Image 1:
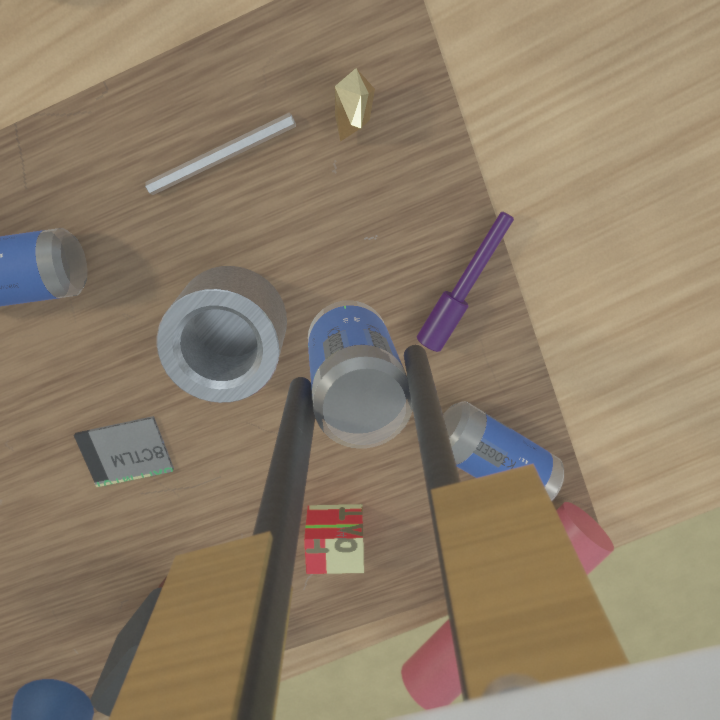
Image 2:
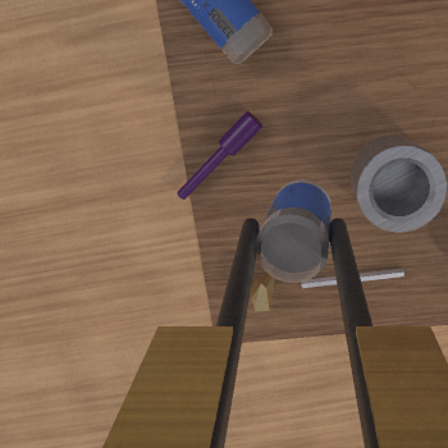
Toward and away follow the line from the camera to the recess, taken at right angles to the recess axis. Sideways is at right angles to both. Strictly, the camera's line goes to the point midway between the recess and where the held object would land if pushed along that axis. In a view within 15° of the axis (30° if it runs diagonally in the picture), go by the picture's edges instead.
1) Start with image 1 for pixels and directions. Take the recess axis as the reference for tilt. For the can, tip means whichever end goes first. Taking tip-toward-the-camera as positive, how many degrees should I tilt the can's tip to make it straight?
3 degrees

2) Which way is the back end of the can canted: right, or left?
It's canted right.

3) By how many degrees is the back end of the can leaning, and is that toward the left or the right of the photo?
4°, toward the right.

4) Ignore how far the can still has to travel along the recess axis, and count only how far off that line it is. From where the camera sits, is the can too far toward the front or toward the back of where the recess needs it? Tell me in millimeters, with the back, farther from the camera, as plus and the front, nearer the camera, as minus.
-24.1 mm

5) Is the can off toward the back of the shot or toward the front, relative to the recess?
Toward the front

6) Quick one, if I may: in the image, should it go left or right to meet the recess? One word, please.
left

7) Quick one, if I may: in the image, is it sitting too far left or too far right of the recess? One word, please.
right

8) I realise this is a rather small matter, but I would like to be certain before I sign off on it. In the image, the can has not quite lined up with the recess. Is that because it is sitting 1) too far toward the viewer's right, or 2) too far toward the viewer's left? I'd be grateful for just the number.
1
